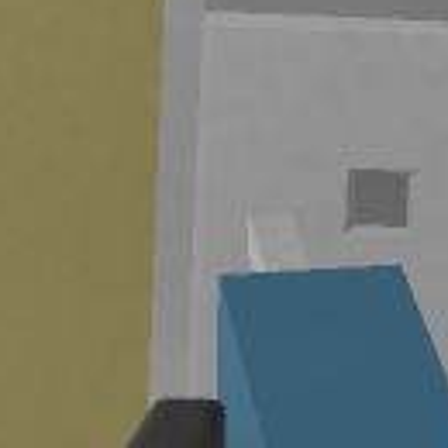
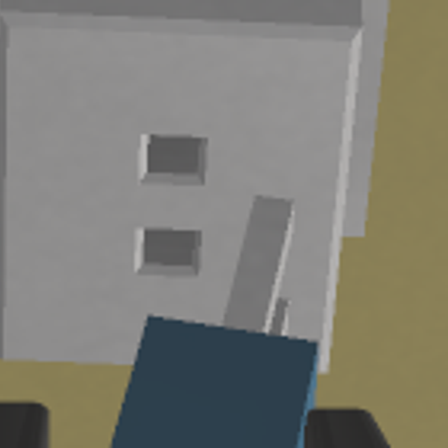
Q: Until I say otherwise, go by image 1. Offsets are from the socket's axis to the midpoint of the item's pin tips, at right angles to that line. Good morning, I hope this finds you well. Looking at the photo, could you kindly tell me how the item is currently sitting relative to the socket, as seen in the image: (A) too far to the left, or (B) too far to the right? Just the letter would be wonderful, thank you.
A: A
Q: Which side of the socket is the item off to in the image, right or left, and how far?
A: Left, 4 mm
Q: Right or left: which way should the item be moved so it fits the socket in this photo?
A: right
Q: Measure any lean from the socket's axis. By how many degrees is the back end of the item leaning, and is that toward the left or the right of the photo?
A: 10.1°, toward the right.
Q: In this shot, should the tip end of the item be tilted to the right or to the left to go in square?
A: It should be tilted to the right.
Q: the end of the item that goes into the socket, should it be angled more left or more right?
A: right
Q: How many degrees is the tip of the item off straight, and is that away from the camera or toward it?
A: 2.8°, toward the camera
